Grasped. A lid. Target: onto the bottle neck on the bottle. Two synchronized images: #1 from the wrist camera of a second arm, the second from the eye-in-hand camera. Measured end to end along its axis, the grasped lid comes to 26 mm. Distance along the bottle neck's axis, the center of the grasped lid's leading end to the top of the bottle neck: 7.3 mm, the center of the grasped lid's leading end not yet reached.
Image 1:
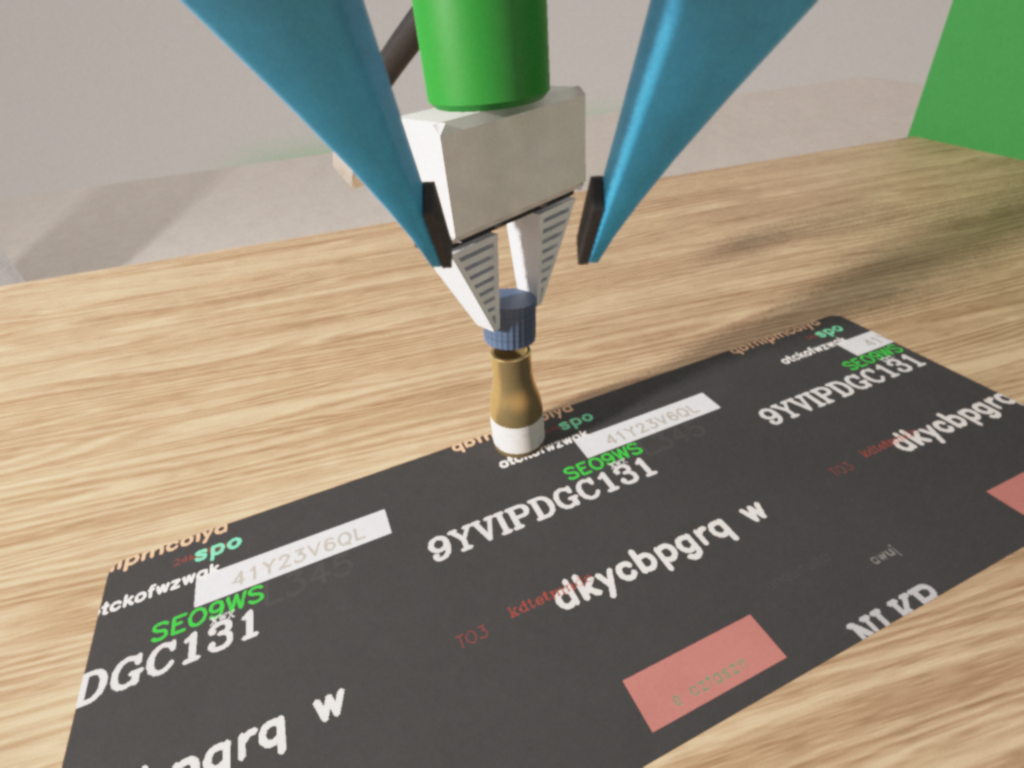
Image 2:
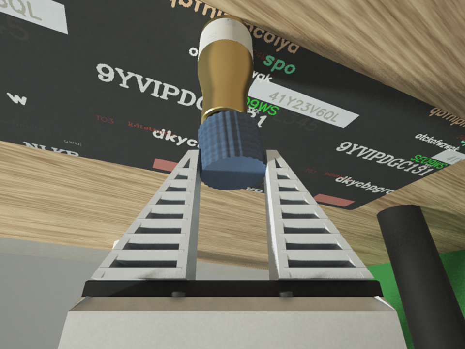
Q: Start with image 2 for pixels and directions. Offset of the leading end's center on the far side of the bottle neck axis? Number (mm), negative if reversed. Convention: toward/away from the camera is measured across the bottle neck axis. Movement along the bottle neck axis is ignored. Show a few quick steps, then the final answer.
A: Image 2: leading end at x=228, y=132, bottle neck at x=224, y=124
Image 1: leading end at x=509, y=337, bottle neck at x=510, y=350
Let g be the gap along the axis, d the offset away from image 2's camera, and s the offset to the right in image 2
s ≈ 2.3 mm
In image 2 it looks 4.2 mm out along the axis: 0.75 g + 0.66 d - 0.01 s = 4.2
In image 1 it looks 7.7 mm out along the axis: 0.84 g - 0.4 d + 0.36 s = 7.7
Solving: g = 7.3 mm, d = -1.9 mm
Answer: -1.9
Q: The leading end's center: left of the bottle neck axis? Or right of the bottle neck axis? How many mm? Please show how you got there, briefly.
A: Leading end at x=228, y=132, bottle neck at x=224, y=124
Gap along the axis ≈ 7.3 mm
Pushed straight on, it lands at x=228, y=121
Its miss has a component of 4.2 px right
Scale that way ≈ 1.85 px/mm
Offset = 4.2 / 1.85 = 2.3 mm
Answer: 2.3 mm right
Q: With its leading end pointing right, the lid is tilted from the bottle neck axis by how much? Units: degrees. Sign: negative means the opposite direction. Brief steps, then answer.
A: Leading end at x=228, y=132
20 mm back along its center line: x=232, y=164
If it were straight, that would be at x=228, y=164
The difference has a component of 4.2 px right
At about 2.07 px/mm, that's 4.2 / 2.07 = 2.0 mm
Its back end leans asin(2.0 / 20) = 6° that way, so its leading end points left
Answer: -6
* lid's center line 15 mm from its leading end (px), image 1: x=509, y=315
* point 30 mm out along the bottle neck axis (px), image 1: x=505, y=307
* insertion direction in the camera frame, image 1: [0.08, 0.80, 0.59]
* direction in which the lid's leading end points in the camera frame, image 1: [0.01, 0.84, 0.54]
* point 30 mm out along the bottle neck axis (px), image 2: x=223, y=171
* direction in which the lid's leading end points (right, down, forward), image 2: [-0.10, -0.86, 0.50]
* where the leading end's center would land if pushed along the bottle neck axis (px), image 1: x=510, y=347
